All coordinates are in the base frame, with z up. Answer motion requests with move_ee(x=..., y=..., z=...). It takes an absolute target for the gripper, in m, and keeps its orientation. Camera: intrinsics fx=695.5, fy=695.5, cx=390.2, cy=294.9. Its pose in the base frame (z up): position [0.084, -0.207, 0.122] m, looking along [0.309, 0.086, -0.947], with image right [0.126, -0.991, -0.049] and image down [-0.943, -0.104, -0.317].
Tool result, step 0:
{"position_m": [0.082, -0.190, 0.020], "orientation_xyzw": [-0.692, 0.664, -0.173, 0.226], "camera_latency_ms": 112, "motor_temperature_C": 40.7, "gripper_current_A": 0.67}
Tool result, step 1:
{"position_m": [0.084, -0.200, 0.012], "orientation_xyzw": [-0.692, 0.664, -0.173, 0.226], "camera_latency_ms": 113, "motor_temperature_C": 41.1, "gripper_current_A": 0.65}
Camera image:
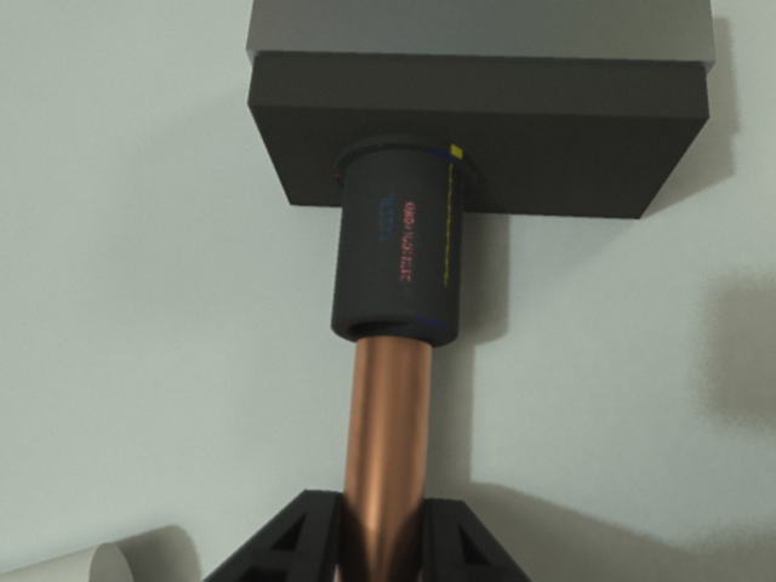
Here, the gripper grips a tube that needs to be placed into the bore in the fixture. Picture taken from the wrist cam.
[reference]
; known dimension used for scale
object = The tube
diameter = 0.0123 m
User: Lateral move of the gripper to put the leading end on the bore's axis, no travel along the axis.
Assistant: move_ee(x=0.084, y=-0.200, z=0.015)

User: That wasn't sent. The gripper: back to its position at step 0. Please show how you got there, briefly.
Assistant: Now at [0.084, -0.200, 0.012]
Move by [-0.002, 0.010, 0.008]
x: 0.084 - 0.002 = 0.082
y: -0.200 + 0.010 = -0.190
z: 0.012 + 0.008 = 0.020
Final answer: move_ee(x=0.082, y=-0.190, z=0.020)
